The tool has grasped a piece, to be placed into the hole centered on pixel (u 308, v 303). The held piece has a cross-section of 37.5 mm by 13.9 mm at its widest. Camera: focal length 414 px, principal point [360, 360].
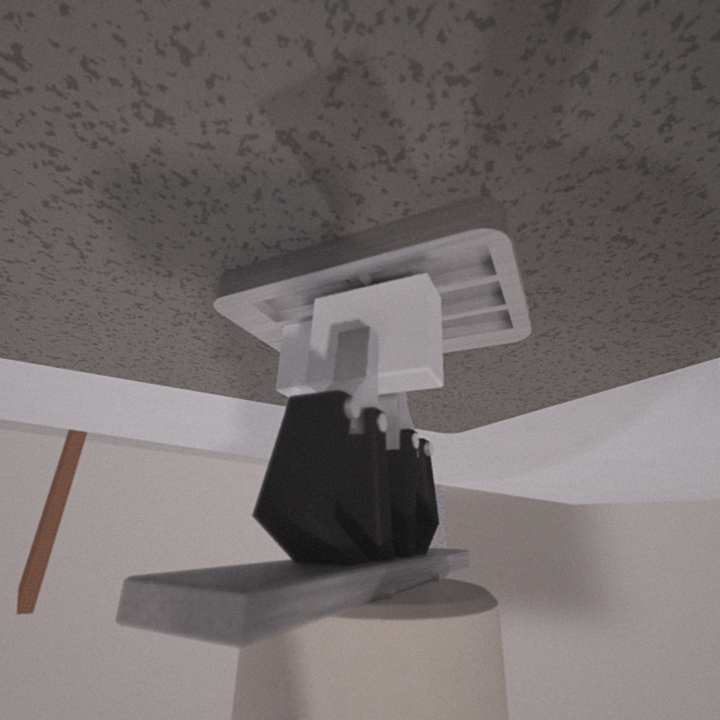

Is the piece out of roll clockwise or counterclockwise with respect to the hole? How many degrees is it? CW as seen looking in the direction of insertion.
0 degrees
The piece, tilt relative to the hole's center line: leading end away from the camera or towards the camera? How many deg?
1 degree away
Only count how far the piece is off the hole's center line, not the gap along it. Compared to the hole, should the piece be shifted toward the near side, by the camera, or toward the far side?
Toward the far side, 11.5 mm.
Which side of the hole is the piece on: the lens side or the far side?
the lens side
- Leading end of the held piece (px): [377, 296]
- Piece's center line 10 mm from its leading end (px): [375, 323]
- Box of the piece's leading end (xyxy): [318, 272, 437, 316]
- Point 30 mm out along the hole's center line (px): [300, 385]
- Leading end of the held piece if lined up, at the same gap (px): [307, 309]
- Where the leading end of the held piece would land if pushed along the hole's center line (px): [377, 289]
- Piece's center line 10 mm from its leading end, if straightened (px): [376, 324]
